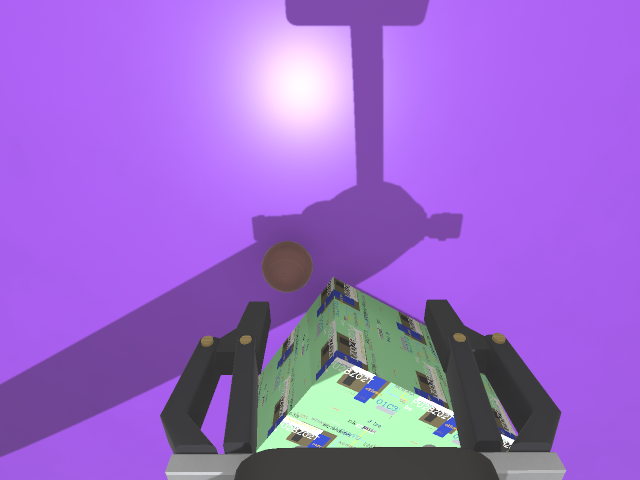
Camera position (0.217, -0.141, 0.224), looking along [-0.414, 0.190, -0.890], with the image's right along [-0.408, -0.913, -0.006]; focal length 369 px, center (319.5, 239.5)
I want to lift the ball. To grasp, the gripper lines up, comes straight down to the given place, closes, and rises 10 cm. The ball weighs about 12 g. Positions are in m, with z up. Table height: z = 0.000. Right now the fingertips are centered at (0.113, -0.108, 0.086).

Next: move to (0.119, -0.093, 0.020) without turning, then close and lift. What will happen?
A finger catches its edge, and pushes it aside.

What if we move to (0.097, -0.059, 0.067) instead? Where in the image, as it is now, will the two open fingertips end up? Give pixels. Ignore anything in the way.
(209, 340) and (338, 338)

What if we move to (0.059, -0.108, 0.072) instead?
(317, 367) and (446, 365)
